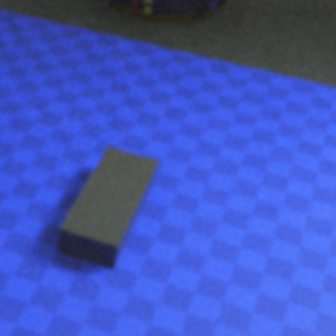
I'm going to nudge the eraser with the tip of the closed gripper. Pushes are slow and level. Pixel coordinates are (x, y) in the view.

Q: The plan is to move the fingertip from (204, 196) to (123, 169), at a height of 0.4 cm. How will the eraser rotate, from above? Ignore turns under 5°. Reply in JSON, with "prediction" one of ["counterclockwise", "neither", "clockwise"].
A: {"prediction": "counterclockwise"}

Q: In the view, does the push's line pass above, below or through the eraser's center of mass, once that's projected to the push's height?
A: Above it

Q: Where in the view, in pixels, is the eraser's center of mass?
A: (110, 203)
